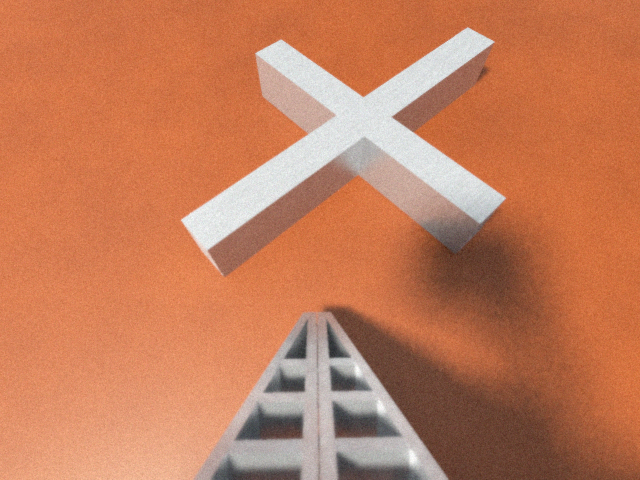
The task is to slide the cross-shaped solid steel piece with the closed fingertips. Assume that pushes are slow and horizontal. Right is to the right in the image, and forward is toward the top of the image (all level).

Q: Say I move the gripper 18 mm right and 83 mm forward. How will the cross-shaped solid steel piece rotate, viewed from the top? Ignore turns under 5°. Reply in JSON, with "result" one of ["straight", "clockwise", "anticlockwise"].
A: {"result": "straight"}

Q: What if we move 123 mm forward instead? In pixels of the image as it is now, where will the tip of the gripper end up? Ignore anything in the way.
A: (318, 68)

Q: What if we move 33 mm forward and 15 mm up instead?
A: (317, 212)

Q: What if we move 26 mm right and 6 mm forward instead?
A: (399, 312)
